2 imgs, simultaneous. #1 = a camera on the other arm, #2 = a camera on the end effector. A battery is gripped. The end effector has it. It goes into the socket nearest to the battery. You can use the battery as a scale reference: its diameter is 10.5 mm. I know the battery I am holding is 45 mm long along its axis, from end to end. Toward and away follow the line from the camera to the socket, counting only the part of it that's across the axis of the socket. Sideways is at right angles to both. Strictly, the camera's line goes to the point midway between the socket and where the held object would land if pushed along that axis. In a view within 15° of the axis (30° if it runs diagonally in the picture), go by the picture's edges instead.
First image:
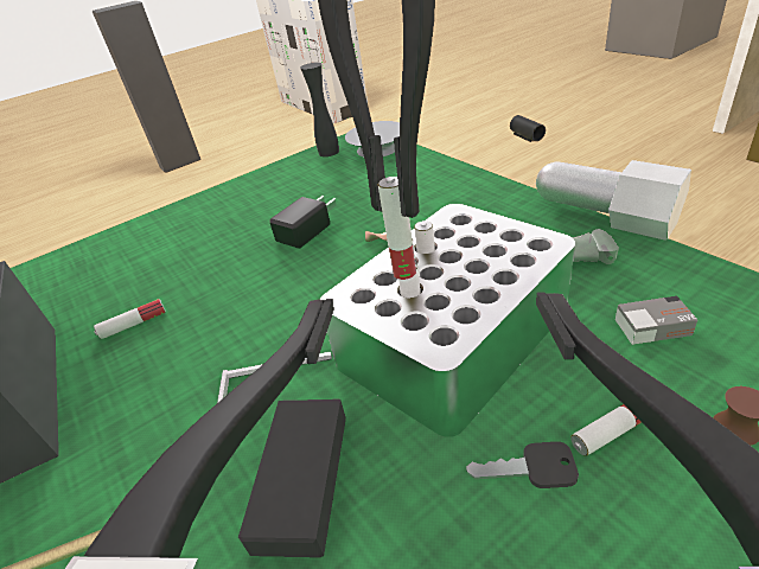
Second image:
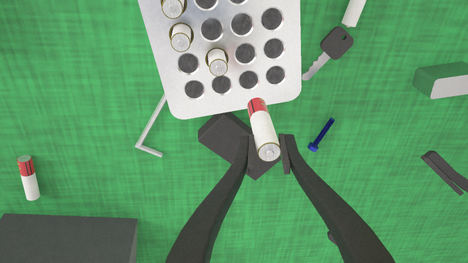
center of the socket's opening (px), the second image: (248, 80)
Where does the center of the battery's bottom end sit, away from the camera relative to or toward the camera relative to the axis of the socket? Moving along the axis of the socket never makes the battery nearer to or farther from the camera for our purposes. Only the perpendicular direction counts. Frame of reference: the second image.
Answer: away
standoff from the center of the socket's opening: 30 mm
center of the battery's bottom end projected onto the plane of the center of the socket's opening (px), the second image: (248, 83)
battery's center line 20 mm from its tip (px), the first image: (398, 234)
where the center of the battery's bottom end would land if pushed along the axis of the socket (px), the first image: (411, 322)
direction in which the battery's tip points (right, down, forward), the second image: [-0.07, -0.53, 0.84]
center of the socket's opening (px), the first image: (414, 320)
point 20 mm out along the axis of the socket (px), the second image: (254, 94)
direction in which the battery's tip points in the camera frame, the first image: [0.15, 0.80, 0.58]
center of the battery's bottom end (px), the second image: (256, 105)
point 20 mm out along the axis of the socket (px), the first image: (410, 288)
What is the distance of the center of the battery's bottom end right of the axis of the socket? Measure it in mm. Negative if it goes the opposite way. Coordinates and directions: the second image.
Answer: -1
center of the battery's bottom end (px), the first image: (404, 273)
